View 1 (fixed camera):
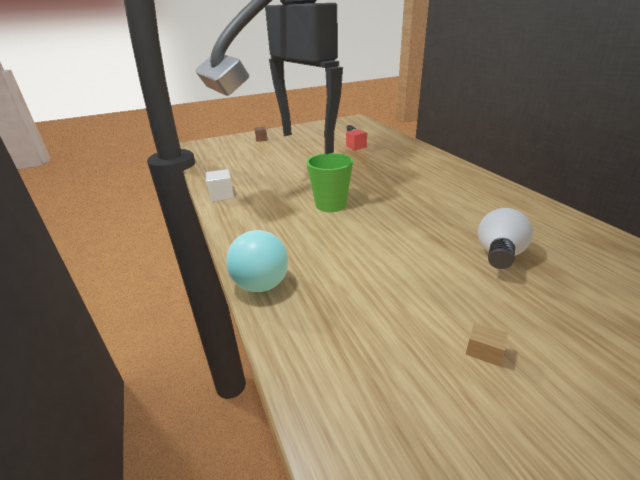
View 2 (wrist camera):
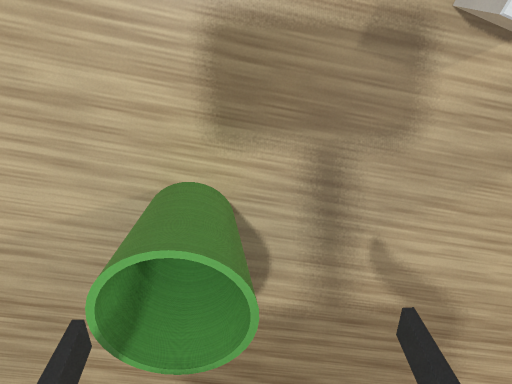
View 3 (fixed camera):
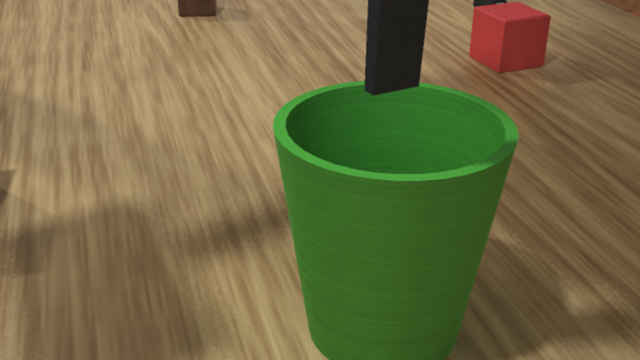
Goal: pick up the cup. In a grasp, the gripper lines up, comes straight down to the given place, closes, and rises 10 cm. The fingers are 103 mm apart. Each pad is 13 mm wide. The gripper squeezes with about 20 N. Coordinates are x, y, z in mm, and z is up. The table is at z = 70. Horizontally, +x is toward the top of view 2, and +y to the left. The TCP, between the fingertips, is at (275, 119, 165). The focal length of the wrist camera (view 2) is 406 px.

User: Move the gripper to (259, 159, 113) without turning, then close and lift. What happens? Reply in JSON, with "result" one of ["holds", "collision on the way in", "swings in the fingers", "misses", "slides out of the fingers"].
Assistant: {"result": "holds"}

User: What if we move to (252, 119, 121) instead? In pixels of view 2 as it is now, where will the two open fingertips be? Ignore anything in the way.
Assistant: (129, 291) and (356, 283)

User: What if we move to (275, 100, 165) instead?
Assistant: (149, 331) and (456, 319)

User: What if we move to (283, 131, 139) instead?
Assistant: (75, 263) and (349, 254)

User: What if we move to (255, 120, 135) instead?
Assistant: (119, 310) and (365, 301)

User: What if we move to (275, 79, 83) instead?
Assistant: (220, 202) and (420, 197)
